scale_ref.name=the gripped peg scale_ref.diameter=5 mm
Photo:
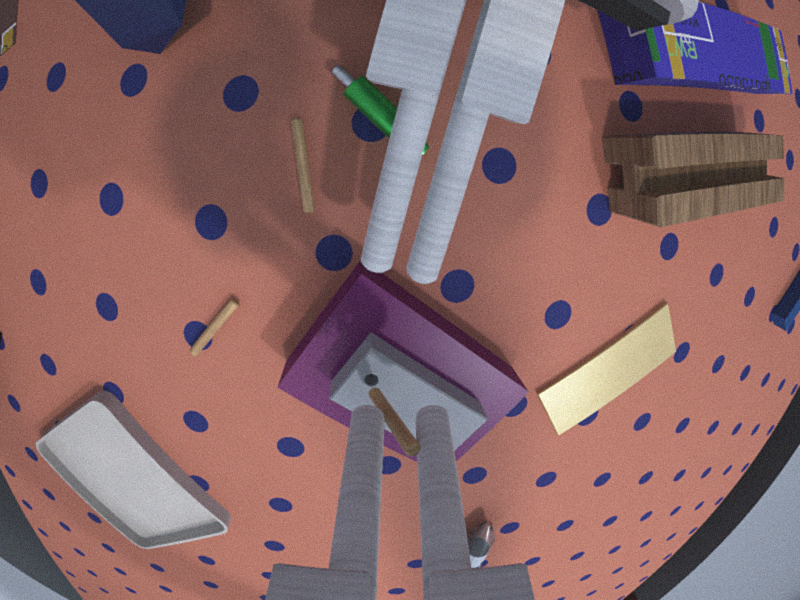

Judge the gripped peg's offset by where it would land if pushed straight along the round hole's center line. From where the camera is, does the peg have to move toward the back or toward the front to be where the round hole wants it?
front

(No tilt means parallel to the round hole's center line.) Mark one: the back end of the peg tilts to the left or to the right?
right

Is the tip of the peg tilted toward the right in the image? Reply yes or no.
no

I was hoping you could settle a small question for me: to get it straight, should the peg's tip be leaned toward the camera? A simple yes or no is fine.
Yes

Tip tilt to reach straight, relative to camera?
7° toward the camera.

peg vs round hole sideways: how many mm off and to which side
1 mm, right
